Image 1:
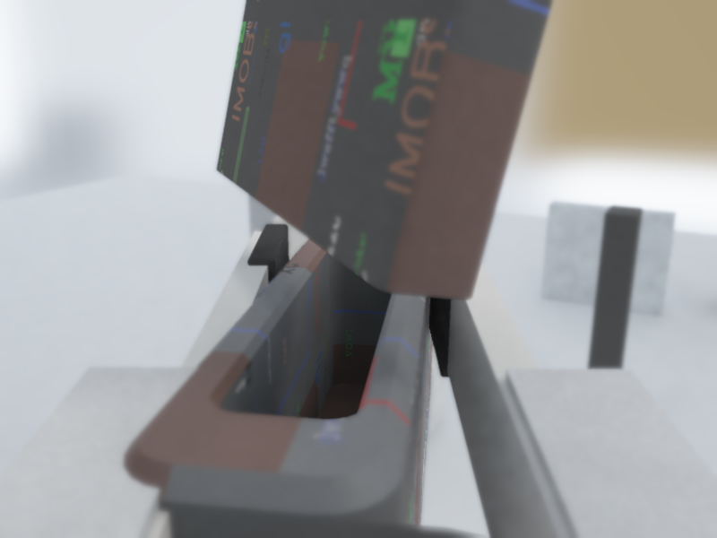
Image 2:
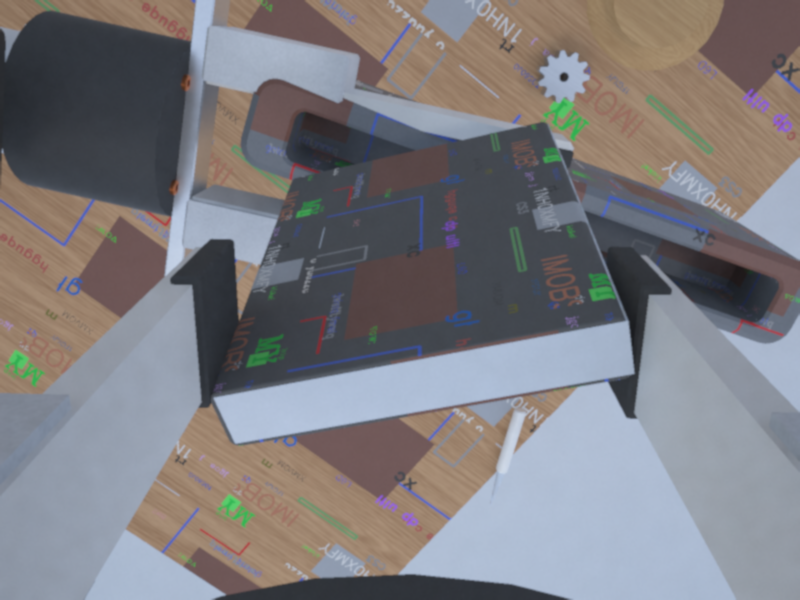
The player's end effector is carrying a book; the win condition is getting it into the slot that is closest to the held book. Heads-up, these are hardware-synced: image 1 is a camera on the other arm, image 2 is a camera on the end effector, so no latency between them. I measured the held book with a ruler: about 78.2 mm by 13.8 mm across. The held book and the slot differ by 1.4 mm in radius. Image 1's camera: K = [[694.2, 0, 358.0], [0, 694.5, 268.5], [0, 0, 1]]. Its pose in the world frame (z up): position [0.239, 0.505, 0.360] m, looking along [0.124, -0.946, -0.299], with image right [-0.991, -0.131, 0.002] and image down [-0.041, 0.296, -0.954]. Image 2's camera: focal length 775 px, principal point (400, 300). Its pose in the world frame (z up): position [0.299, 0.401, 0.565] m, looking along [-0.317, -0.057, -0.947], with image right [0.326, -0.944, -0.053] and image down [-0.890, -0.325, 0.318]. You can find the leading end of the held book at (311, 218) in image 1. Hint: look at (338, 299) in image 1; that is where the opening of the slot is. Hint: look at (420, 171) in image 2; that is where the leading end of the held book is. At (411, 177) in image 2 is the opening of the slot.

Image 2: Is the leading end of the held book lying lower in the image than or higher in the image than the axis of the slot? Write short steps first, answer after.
Leading end at (420, 171), slot at (411, 177)
Gap along the axis ≈ 13.5 mm
Pushed straight in, it lands at (420, 164)
Its miss has a component of 13.3 px up in the image
Scale that way ≈ 3.16 px/mm
Offset = 13.3 / 3.16 = 4.2 mm
=> higher

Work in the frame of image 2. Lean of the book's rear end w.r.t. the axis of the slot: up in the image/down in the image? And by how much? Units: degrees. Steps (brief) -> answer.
Leading end at (420, 171)
50 mm back along its center line: (419, 250)
If it were straight, that would be at (419, 208)
The difference has a component of 43.2 px down in the image
At about 4.04 px/mm, that's 43.2 / 4.04 = 10.7 mm
Its rear end leans asin(10.7 / 50) = 12° that way, so its leading end points up in the image
=> down, 12°

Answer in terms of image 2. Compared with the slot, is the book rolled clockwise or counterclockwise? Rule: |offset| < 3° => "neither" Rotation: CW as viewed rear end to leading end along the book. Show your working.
Across its leading end, its midline runs from (296, 199) to (551, 142)
Matched to the slot, that would run from (294, 129) to (541, 211)
So it's rolled about 33° counterclockwise
=> counterclockwise

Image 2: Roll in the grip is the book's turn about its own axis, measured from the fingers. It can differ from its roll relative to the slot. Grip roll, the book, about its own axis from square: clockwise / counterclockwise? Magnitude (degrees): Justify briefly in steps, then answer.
Across its leading end, its midline runs from (296, 199) to (551, 142)
Square in the fingers, that would run from (290, 169) to (552, 173)
So it's rolled about 14° counterclockwise
=> counterclockwise, 14°

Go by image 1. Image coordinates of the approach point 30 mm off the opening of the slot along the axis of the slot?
(339, 118)

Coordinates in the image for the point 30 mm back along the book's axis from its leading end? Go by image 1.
(350, 32)

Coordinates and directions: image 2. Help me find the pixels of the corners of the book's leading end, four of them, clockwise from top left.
(289, 179), (547, 120), (554, 164), (303, 219)

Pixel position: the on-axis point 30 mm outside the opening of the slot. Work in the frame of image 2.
(410, 196)

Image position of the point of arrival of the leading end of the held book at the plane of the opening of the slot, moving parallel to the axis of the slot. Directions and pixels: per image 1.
(311, 295)

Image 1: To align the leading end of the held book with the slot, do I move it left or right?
right

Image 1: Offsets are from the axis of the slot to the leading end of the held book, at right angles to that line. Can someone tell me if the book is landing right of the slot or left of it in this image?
It's landing left of it.
